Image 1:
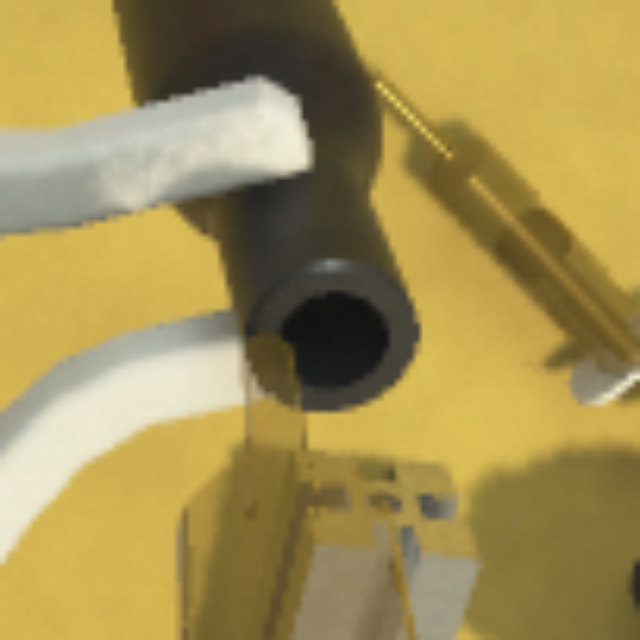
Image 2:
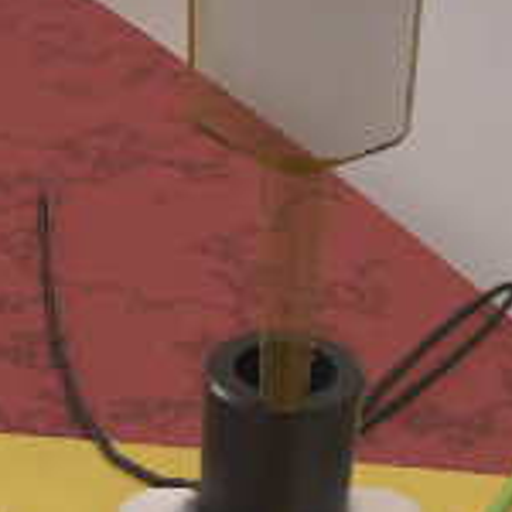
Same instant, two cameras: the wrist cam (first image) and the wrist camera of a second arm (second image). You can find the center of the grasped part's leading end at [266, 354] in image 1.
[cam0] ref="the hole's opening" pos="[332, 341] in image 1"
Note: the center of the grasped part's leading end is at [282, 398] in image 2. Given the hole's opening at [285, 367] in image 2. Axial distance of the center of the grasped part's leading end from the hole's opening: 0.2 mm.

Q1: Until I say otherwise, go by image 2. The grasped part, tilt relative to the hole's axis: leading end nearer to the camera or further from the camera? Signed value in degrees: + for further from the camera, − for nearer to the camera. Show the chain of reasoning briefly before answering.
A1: If it were straight, the grasped part would be seen about 57° from end-on
It's seen about 53° from end-on
Its tail end leans 57 - 53 = 4° nearer to the camera, so its leading end points further from the camera
Answer: +4
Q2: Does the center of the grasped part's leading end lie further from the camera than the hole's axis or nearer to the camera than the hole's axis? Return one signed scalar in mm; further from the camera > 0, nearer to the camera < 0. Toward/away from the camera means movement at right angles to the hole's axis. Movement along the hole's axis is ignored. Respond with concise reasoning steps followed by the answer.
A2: Image 2: leading end at [282, 398], hole at [285, 367]
Image 1: leading end at [266, 354], hole at [332, 341]
Let g be the gap along the axis, d the offset away from image 2's camera, and s the offset to the right in image 2
s ≈ 0.0 mm
In image 2 it looks -2.2 mm out along the axis: 0.86 g + 0.52 d = -2.2
In image 1 it looks -4.5 mm across the axis (right is positive): 0.99 d - 0.16 s = -4.5
Solving: g = 0.2 mm, d = -4.5 mm
Answer: -4.5
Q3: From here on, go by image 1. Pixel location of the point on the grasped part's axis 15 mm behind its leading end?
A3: [280, 480]
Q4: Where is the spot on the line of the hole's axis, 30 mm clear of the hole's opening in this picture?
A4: [418, 618]
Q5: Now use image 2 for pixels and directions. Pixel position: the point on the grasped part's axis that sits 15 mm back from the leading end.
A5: [295, 207]
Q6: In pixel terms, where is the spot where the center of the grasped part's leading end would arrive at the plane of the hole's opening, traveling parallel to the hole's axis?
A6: [282, 401]
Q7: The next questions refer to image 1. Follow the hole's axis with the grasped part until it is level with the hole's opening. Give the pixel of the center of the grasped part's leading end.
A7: [266, 352]
